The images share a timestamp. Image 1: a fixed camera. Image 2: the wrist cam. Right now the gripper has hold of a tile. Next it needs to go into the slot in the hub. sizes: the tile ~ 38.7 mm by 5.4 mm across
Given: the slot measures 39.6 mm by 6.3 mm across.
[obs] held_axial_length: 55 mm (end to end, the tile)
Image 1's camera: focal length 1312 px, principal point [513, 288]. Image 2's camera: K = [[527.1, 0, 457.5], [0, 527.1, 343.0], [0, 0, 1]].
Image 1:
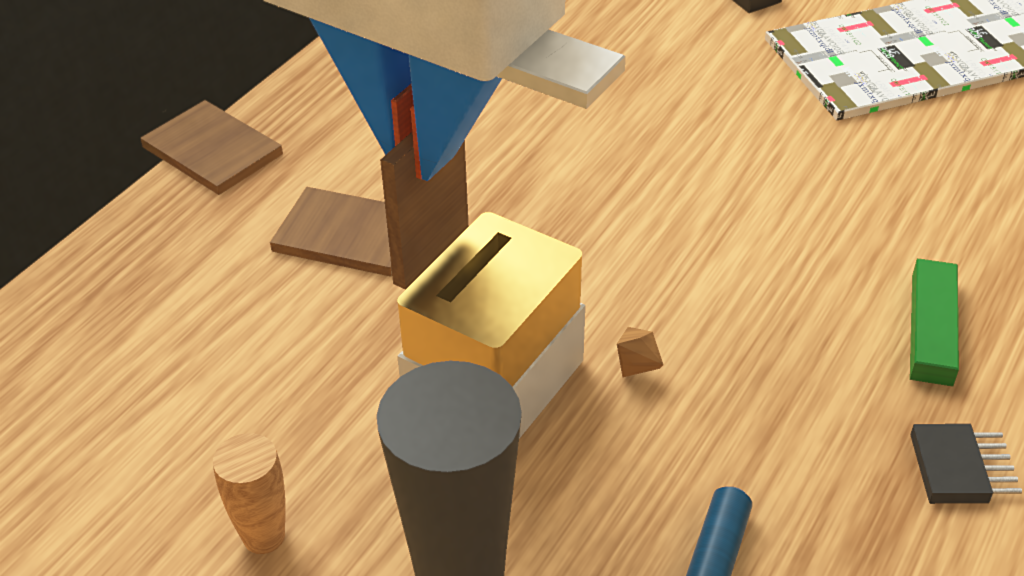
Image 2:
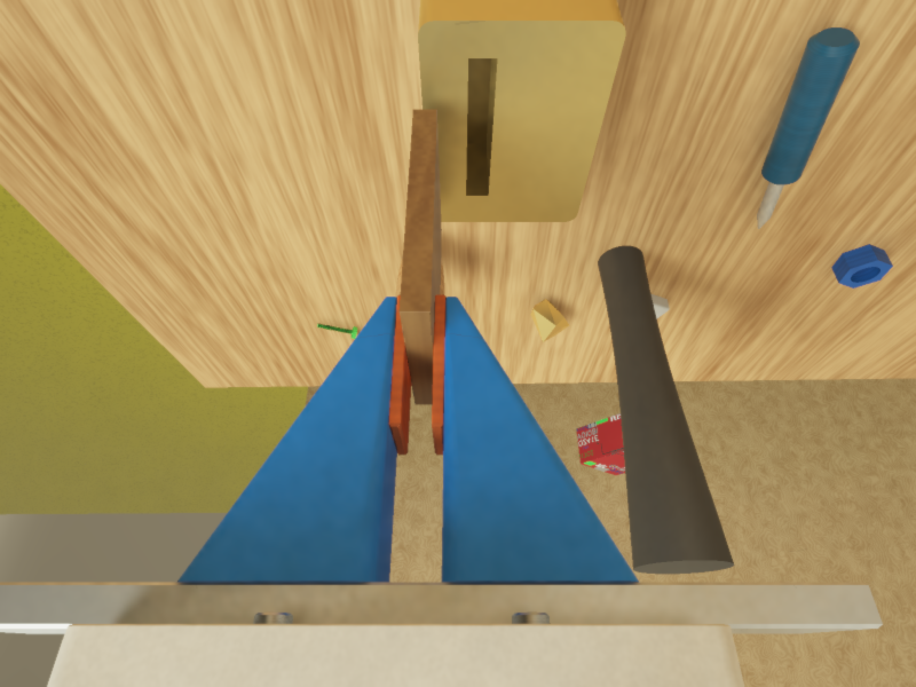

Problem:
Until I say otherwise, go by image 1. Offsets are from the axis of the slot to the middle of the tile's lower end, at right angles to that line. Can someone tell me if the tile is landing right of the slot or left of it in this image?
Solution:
It's landing left of it.
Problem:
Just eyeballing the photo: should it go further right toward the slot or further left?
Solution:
It should go further right.
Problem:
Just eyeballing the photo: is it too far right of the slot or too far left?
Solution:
It's too far left.
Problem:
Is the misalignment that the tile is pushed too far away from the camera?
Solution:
Yes
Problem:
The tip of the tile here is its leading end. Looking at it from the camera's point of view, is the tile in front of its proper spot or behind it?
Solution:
behind
